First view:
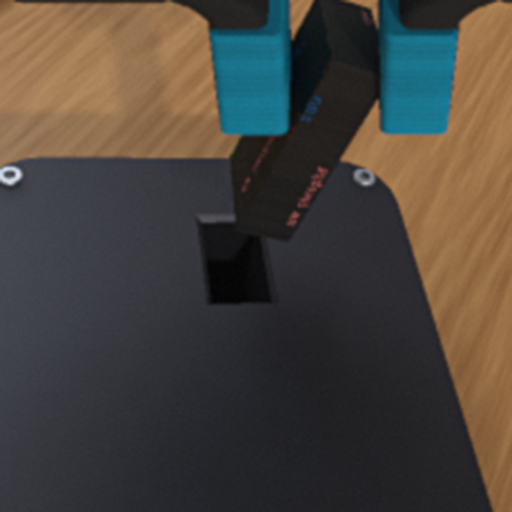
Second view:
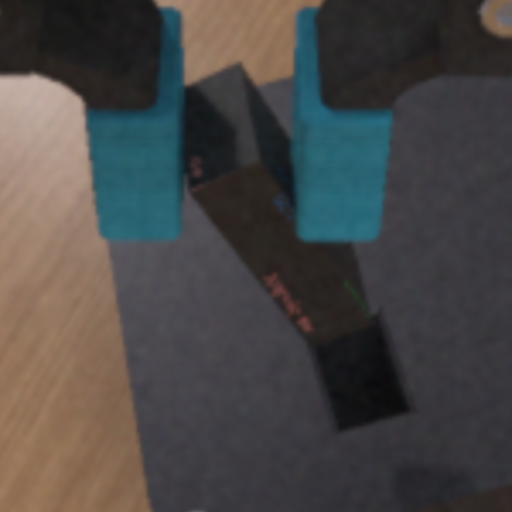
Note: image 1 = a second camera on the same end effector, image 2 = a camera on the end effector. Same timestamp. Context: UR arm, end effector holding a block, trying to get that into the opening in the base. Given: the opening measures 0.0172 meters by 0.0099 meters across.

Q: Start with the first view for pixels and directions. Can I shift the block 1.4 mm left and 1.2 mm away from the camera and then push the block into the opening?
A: Not yet. Tilt the block's upper end 13° left and 5° toward the camera, pivoting on its tip. Roll it 4° counterclockwise, as seen from its upper end. Then make that move, and slide it straight in.

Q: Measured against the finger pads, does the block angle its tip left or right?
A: Left

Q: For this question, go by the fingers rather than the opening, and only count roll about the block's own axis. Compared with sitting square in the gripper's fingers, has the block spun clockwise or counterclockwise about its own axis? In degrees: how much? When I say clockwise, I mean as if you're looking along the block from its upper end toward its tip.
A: 8° counterclockwise
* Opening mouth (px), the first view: (236, 257)
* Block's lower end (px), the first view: (257, 198)
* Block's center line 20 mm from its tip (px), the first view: (311, 105)
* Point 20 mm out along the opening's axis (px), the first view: (253, 174)
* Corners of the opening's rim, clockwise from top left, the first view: (201, 218), (258, 218), (272, 299), (211, 300)
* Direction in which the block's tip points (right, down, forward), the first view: [-0.43, 0.70, 0.57]
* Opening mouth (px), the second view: (357, 367)
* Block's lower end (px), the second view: (330, 287)
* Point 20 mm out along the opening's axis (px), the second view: (336, 274)
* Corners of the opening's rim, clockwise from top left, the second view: (308, 329), (376, 310), (410, 408), (337, 428)
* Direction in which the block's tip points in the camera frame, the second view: [0.43, 0.55, 0.71]
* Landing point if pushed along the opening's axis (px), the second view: (347, 360)
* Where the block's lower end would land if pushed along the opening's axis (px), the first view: (243, 265)

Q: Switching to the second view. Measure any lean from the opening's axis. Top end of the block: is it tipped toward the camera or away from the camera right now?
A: toward

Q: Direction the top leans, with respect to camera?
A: Toward the camera.
